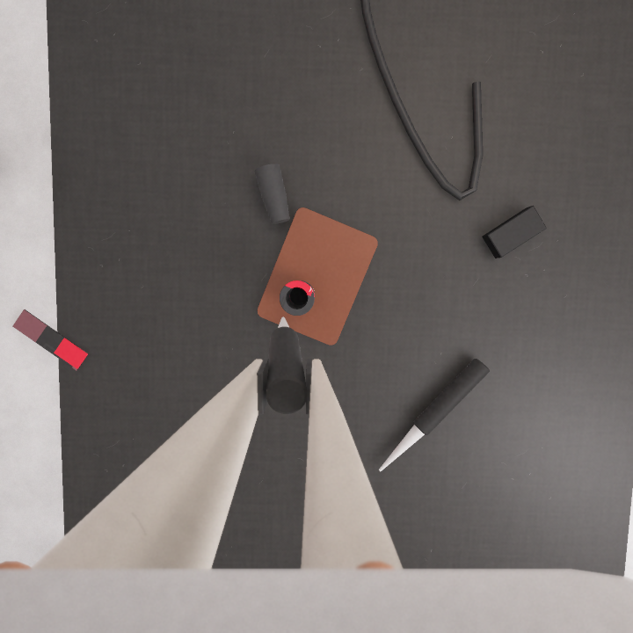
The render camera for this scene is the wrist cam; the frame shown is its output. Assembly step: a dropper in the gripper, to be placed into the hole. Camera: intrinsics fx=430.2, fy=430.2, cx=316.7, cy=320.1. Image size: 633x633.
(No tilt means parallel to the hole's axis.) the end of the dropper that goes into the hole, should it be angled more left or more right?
right
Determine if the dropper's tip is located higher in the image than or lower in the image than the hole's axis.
Lower
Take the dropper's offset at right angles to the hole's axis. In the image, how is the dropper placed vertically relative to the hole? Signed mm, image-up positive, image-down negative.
-11.9 mm
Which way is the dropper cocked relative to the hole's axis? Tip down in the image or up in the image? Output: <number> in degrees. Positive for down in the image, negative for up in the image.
-9
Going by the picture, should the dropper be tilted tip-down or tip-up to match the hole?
tip-down
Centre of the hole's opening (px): x=296, y=298
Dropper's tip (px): x=283, y=318
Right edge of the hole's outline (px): x=307, y=298
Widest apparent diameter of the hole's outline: 22 px
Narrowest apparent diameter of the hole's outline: 22 px
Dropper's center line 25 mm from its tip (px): x=283, y=329
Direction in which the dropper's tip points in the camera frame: [-0.09, -0.24, 0.97]
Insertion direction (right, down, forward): [0.00, -0.09, 1.00]
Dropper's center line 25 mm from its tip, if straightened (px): x=279, y=322
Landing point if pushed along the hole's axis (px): x=284, y=317
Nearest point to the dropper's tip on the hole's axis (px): x=296, y=298
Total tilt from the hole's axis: 10°
